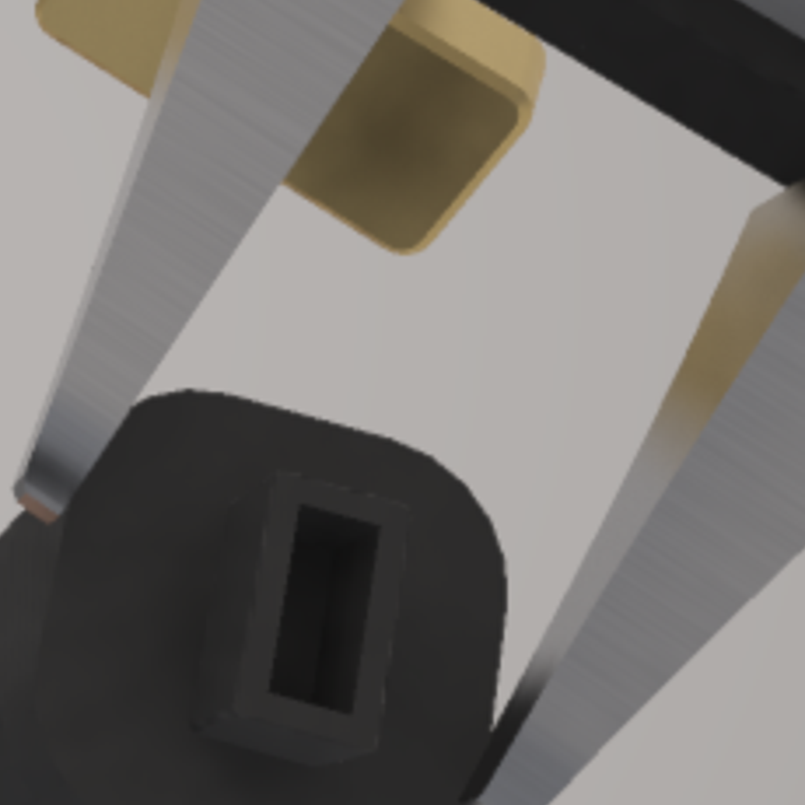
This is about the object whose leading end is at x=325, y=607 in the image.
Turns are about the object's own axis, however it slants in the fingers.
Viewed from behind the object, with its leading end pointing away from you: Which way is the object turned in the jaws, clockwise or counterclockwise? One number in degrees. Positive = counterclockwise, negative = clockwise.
-19.9
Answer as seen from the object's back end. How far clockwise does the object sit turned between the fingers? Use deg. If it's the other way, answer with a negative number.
19.9
